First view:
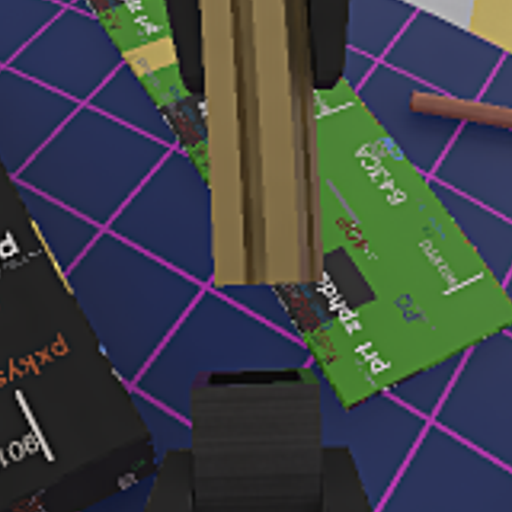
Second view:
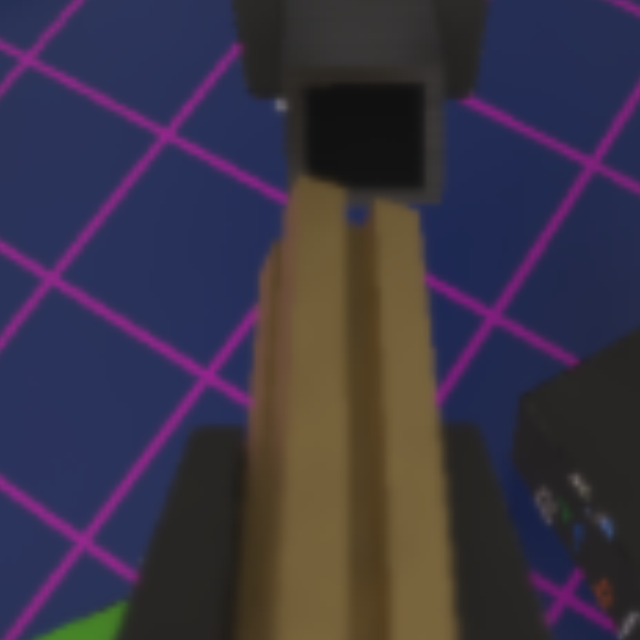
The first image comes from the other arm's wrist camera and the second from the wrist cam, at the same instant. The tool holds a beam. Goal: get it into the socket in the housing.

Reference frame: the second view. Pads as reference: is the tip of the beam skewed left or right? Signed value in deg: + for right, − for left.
0
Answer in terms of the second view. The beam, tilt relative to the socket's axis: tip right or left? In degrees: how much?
0 degrees
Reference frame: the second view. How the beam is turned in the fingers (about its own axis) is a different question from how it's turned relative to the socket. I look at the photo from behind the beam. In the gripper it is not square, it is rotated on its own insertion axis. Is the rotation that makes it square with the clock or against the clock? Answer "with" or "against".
against
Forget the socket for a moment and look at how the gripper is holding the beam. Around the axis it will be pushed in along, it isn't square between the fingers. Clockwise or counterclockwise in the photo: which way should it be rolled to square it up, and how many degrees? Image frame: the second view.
counterclockwise, 21 degrees
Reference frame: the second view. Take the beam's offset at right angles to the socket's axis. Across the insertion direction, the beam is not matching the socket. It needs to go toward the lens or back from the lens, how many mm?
Toward the lens, 4 mm.
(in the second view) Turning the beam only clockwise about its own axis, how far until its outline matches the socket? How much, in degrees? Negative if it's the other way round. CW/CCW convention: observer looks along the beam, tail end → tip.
-21
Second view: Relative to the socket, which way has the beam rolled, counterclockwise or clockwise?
Clockwise
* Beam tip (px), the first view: [271, 283]
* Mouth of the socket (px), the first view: [254, 377]
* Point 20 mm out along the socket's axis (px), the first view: [247, 198]
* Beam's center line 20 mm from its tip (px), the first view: [262, 113]
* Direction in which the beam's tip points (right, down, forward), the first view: [0.05, 0.99, 0.12]
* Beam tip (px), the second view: [338, 243]
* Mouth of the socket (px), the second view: [364, 137]
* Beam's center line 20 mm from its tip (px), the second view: [338, 399]
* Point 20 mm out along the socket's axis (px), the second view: [370, 266]
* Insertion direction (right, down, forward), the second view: [0.09, -0.56, 0.82]
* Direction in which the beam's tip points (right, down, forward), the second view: [0.09, -0.56, 0.82]
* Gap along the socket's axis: 10 mm
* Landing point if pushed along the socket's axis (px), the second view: [337, 179]
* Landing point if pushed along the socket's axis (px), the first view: [274, 372]
